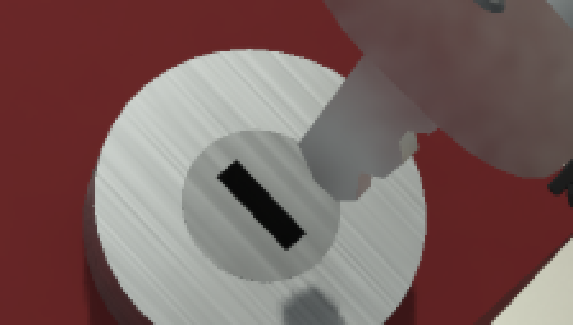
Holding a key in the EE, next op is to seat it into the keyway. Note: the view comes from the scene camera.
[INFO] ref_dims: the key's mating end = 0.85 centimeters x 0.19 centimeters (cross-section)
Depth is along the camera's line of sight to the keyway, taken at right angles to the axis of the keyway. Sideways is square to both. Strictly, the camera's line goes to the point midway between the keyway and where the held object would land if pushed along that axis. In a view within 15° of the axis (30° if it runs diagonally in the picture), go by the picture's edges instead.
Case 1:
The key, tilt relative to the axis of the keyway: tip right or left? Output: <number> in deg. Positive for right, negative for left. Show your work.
Tip at (331, 183)
30 mm back along its center line: (432, 58)
If it were straight, that would be at (417, 48)
The difference has a component of 17.2 px right
At about 13.22 px/mm, that's 17.2 / 13.22 = 1.3 mm
Its rear end leans asin(1.3 / 30) = 2° that way, so its tip points left
Final answer: -2
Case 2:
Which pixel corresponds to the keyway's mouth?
(261, 205)
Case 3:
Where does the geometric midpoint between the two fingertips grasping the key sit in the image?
(444, 38)
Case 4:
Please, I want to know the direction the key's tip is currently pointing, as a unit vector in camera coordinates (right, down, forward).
[-0.17, 0.31, 0.94]
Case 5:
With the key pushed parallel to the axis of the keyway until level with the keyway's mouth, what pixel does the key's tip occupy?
(309, 216)
